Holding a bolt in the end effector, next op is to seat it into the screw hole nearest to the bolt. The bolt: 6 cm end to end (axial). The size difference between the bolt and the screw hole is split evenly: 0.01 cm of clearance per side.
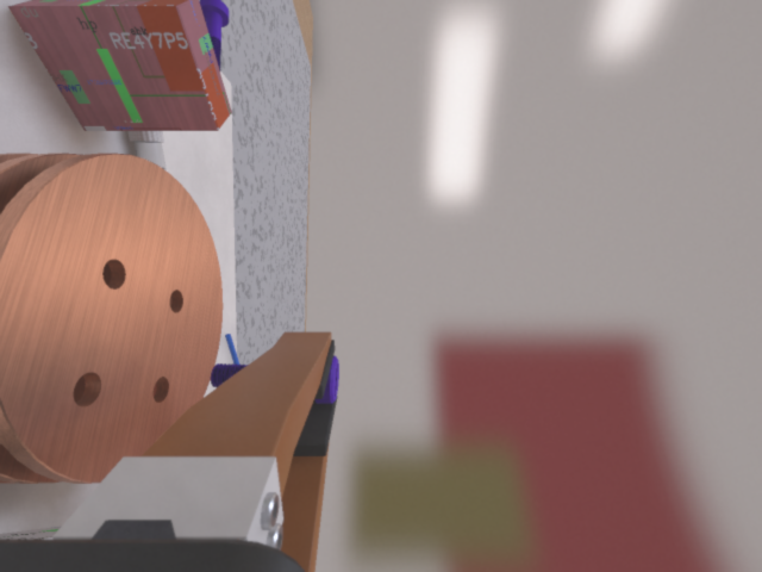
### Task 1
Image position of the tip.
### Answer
[215, 375]

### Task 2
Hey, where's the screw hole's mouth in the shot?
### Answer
[161, 389]

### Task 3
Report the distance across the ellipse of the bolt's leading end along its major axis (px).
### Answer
24 px

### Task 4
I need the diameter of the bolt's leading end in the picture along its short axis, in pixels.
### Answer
11 px

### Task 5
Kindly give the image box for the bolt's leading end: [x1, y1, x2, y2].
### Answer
[210, 363, 221, 387]

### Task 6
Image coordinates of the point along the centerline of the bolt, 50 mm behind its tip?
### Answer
[315, 378]

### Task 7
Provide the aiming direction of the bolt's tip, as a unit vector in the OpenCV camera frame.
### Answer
[-1.00, -0.03, 0.02]

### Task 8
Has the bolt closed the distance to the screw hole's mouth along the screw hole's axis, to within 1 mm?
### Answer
No

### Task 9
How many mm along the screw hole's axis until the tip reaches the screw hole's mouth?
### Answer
24.8 mm

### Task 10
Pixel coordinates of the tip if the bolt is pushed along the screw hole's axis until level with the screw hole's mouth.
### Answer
[166, 375]

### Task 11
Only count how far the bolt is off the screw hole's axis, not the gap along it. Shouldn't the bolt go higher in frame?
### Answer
No

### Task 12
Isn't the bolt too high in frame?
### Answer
Yes

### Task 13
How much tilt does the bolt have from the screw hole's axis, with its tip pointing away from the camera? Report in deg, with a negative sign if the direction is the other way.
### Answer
+1

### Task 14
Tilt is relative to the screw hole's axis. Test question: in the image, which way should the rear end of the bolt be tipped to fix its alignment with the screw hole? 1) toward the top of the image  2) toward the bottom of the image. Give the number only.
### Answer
1

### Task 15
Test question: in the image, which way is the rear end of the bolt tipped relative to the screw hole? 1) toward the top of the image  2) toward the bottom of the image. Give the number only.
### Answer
2
